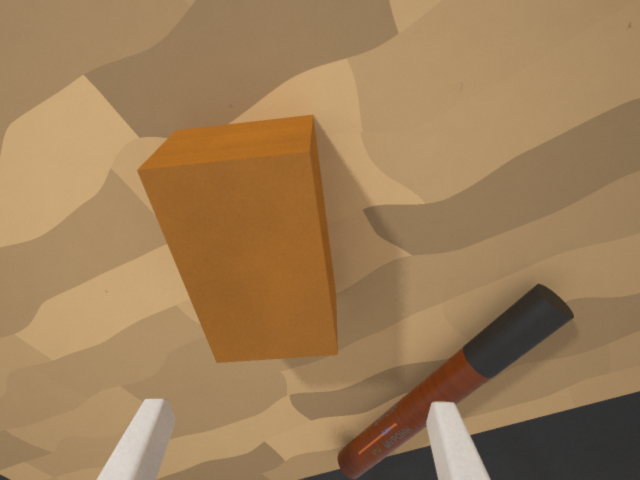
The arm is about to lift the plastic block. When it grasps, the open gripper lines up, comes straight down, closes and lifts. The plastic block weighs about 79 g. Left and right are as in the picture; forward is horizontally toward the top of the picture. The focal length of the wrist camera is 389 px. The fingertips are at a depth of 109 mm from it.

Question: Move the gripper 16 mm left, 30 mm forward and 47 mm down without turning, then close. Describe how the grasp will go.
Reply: It's held firmly, and lifts cleanly.
